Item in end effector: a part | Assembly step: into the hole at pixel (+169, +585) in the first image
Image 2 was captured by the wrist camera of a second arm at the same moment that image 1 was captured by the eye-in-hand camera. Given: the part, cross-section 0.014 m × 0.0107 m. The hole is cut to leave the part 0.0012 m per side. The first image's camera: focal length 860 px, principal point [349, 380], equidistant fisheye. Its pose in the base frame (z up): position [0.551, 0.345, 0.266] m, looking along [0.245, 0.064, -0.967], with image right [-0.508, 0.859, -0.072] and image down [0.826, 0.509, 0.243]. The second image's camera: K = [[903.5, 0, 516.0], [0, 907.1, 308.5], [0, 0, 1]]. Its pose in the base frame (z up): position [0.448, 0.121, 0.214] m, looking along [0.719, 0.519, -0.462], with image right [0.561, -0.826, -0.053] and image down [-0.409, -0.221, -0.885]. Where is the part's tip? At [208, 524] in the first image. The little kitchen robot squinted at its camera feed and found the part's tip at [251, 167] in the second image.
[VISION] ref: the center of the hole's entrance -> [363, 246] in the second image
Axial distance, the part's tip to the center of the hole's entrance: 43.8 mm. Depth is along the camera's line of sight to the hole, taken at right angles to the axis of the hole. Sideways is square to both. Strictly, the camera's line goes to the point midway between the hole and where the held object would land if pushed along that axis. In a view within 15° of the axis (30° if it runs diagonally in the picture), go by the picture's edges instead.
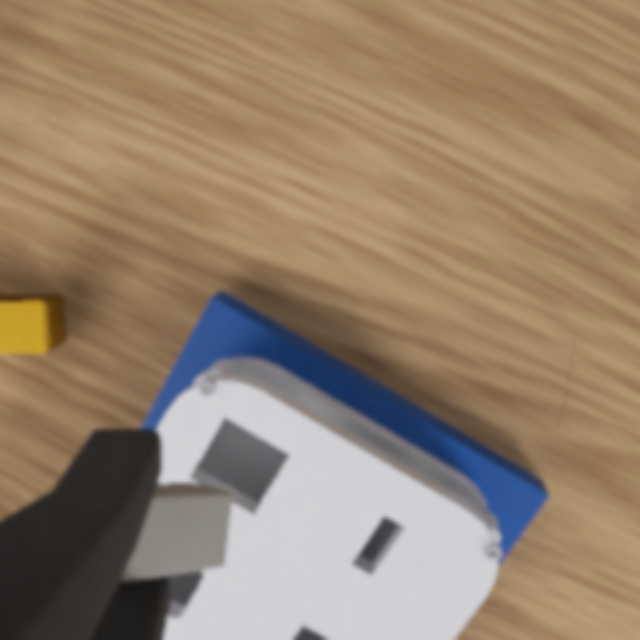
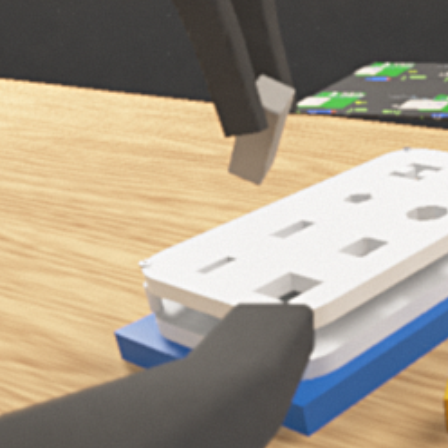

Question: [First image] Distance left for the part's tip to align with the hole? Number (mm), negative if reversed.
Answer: 0.7

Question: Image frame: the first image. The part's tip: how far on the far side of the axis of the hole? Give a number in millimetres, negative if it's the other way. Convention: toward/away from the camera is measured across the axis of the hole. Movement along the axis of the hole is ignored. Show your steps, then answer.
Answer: The first image: leading end at [208, 524], hole at [169, 585]
The second image: leading end at [251, 167], hole at [363, 246]
Let g be the gap along the axis, d the offset away from the first image's camera, and s the offset to the right in the first image
s ≈ 0.7 mm
In the first image it looks -13.1 mm out along the axis: 0.53 g + 0.85 d = -13.1
In the second image it looks 29.0 mm out along the axis: 0.92 g + 0.27 d + 0.27 s = 29.0
Solving: g = 43.9 mm, d = -42.8 mm
Answer: -42.8

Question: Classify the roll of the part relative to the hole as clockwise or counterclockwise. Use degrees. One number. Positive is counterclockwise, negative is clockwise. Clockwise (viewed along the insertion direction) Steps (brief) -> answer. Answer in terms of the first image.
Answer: Across its leading end, its midline runs from [204, 559] to [212, 489]
Matched to the hole, that would run from [192, 551] to [224, 496]
So it's rolled about 28° counterclockwise
Answer: 28
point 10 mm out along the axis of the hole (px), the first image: [159, 604]
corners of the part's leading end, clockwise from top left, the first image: [192, 484], [232, 493], [224, 565], [184, 553]
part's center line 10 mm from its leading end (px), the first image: [170, 527]
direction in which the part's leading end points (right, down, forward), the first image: [0.52, 0.08, 0.85]
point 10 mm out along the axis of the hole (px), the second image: [359, 221]
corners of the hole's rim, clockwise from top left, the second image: [334, 251], [365, 235], [391, 242], [361, 258]
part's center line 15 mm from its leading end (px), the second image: [260, 131]
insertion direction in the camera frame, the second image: [0.05, 0.89, 0.46]
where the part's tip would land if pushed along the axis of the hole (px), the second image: [275, 292]
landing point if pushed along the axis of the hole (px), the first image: [251, 448]
